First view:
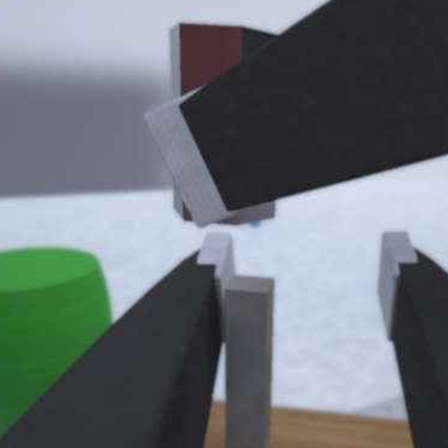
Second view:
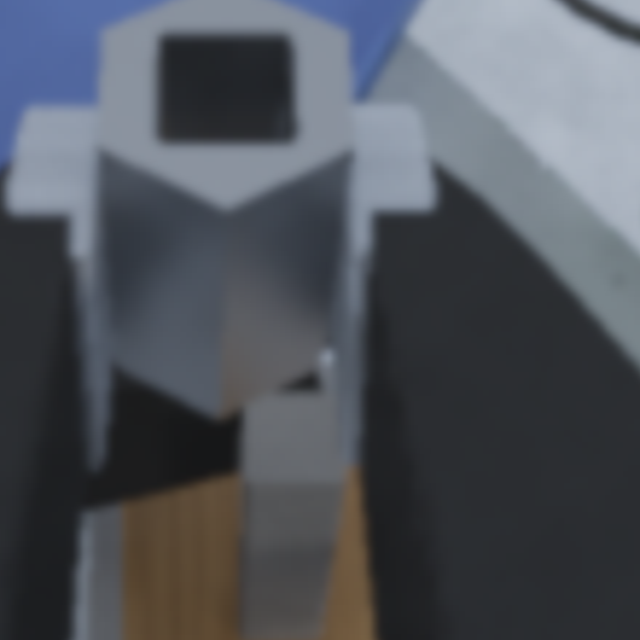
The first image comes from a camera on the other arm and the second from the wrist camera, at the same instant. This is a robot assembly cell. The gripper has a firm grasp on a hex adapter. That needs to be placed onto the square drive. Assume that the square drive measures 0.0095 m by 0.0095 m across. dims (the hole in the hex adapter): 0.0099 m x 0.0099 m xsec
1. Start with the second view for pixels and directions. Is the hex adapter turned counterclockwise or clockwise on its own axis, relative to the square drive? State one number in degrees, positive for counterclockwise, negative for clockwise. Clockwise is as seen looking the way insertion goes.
-0.2
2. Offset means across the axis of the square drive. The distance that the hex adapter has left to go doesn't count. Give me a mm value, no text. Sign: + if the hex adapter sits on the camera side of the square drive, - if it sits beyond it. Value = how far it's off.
-3.3
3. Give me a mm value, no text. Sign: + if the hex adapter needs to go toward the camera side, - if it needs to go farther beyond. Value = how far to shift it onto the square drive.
3.3
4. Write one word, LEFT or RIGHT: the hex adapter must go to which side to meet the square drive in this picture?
RIGHT
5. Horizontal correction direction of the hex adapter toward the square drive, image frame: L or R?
R
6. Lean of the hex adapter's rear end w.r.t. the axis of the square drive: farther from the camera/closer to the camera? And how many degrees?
Closer, 0.7°
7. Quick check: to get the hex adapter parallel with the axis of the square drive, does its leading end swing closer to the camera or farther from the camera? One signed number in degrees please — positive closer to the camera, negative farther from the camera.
0.7
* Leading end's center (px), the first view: (223, 214)
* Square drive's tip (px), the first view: (250, 283)
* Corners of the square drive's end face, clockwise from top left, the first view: (234, 274), (275, 277), (267, 292), (223, 289)
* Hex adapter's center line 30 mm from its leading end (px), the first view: (225, 45)
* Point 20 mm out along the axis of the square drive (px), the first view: (250, 191)
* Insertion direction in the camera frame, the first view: [-0.05, 0.94, 0.34]
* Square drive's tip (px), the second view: (295, 437)
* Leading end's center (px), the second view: (218, 314)
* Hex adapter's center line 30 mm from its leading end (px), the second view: (225, 105)
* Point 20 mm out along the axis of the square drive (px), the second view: (304, 331)
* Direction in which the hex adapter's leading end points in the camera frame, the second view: [-0.02, 0.52, 0.85]
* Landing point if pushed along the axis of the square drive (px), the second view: (218, 402)
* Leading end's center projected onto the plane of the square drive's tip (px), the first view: (224, 293)
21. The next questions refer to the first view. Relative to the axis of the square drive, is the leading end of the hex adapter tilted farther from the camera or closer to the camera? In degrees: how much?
Closer, 0.7°
